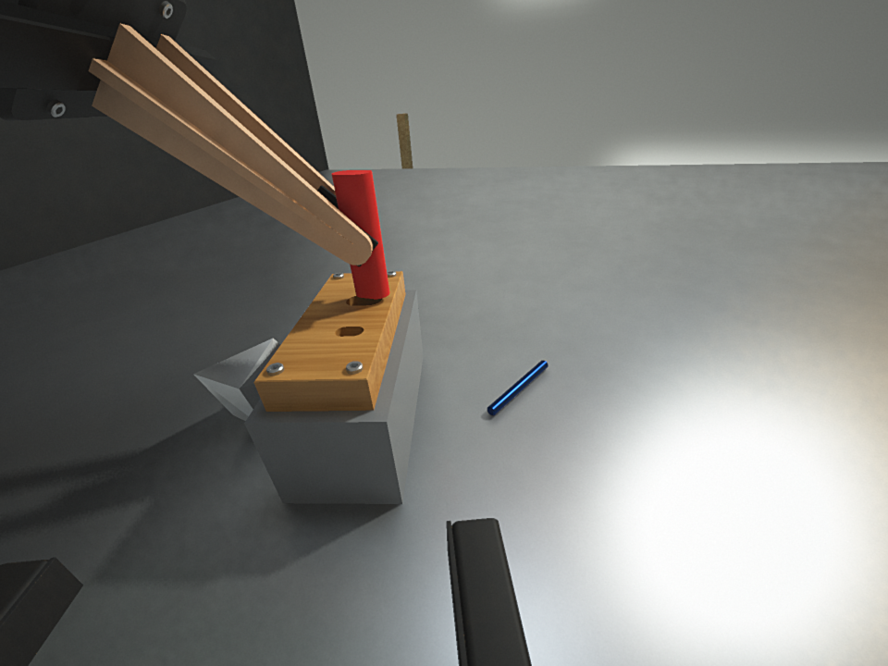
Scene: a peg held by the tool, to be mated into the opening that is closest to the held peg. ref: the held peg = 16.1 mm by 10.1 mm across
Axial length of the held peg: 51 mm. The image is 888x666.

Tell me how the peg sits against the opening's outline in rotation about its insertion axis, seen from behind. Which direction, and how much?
Clockwise, 16 degrees
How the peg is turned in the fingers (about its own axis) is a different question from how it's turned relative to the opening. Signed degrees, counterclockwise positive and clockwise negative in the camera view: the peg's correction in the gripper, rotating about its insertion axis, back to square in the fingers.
22°
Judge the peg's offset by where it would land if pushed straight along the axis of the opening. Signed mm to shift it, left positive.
4 mm
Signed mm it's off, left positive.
-4 mm
